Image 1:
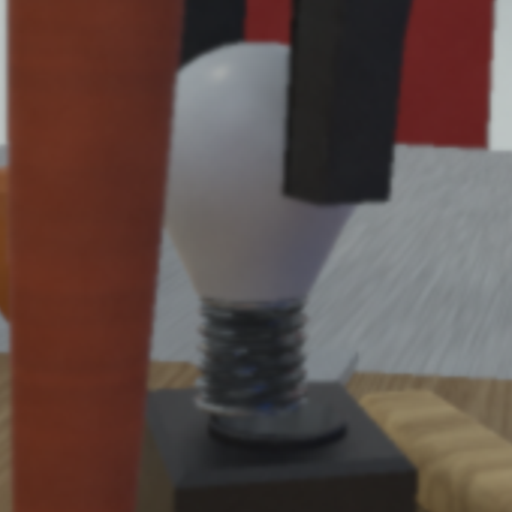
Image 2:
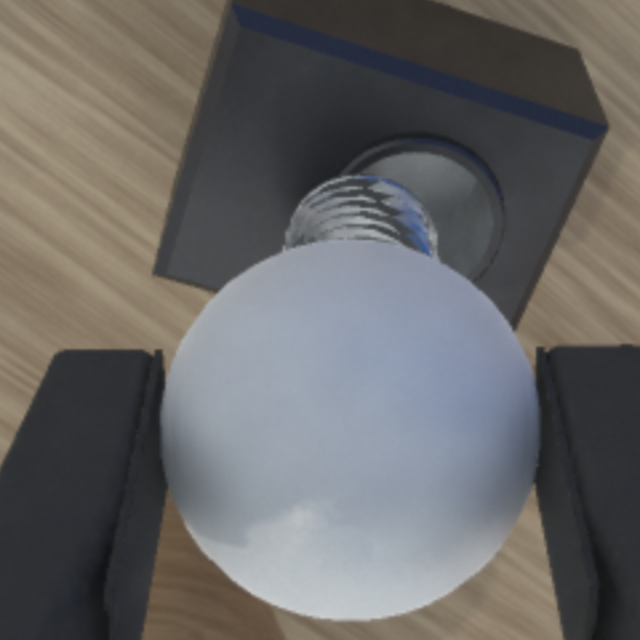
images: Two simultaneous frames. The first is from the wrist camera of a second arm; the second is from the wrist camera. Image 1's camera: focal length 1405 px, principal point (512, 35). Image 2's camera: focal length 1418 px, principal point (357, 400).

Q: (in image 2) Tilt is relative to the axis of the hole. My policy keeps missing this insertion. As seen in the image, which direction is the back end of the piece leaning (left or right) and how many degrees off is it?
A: Left, 2 degrees
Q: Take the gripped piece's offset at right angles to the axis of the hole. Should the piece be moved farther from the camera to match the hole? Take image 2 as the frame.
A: No
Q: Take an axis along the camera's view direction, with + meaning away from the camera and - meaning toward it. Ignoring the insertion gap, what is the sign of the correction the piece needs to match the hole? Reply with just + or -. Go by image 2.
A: -
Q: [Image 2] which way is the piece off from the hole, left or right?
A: left
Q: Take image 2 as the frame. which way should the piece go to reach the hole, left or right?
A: right
